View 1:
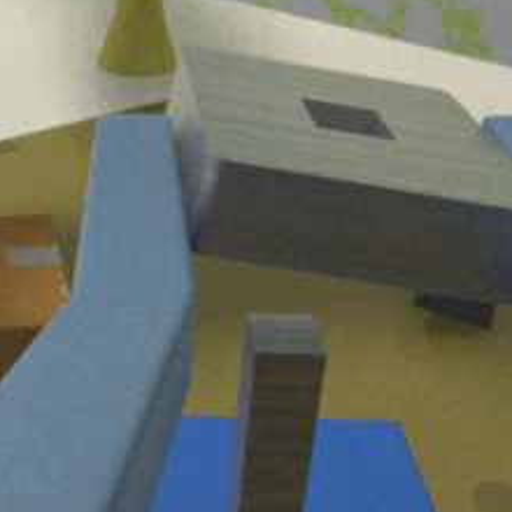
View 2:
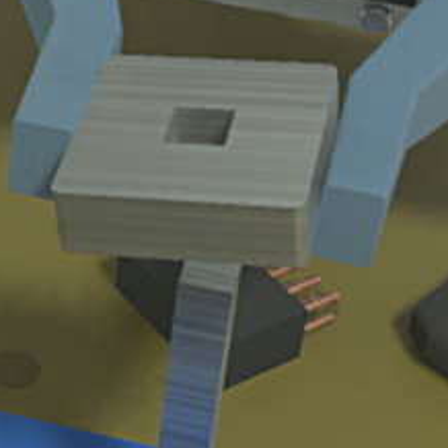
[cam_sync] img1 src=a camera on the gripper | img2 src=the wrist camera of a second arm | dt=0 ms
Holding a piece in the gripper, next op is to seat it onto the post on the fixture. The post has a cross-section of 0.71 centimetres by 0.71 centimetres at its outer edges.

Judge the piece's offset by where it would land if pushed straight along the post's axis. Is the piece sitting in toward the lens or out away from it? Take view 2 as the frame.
in
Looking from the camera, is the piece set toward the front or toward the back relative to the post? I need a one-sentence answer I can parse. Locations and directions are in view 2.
It is set toward the front.
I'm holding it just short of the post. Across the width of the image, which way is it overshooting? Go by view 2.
To the left.
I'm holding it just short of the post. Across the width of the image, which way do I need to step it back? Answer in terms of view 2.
To the right.
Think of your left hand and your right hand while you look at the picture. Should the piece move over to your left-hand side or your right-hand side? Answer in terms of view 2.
It should move over to the right-hand side.
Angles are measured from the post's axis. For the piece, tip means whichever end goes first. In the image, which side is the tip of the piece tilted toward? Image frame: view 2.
Right
